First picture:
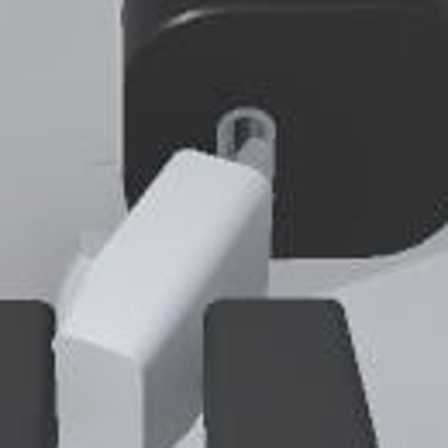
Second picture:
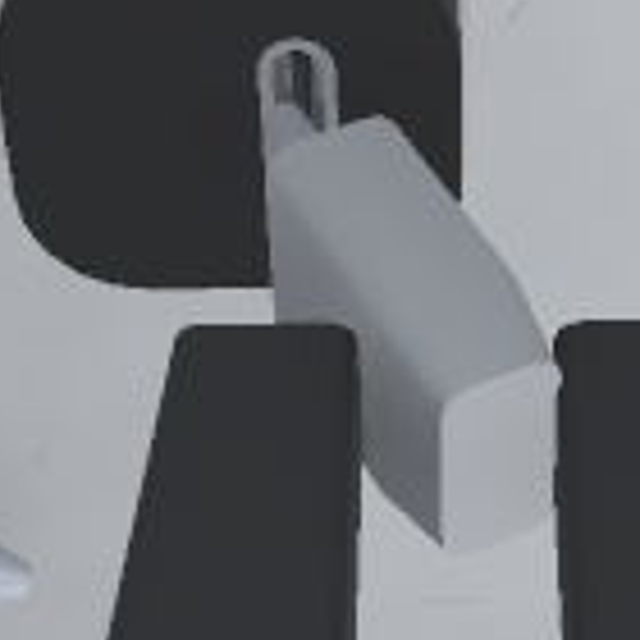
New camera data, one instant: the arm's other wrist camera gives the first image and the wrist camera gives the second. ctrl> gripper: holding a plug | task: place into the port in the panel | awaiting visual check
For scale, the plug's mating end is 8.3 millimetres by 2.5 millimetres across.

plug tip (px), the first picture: [258, 179]
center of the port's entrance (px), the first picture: [244, 159]
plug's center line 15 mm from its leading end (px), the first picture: [176, 297]
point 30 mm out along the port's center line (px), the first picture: [271, 446]
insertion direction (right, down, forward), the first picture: [0.01, -0.62, 0.78]
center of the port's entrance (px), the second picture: [299, 109]
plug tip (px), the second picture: [282, 156]
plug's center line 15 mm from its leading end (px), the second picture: [394, 312]
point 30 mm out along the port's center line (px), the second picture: [270, 476]
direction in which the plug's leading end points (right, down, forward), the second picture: [-0.44, -0.55, 0.71]
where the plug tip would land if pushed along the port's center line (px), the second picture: [285, 121]
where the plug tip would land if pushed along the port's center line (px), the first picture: [256, 151]
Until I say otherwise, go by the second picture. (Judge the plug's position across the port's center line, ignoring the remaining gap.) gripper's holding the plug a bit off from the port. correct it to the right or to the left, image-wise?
to the right
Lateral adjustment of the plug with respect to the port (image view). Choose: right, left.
Right
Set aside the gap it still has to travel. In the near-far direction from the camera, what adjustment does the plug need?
Move it nearer the camera.
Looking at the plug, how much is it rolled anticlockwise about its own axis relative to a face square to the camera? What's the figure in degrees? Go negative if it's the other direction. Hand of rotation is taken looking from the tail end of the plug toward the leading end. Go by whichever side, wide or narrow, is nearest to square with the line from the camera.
-24
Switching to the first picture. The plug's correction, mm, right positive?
-0.9 mm
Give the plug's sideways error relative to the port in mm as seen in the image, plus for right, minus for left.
+0.9 mm
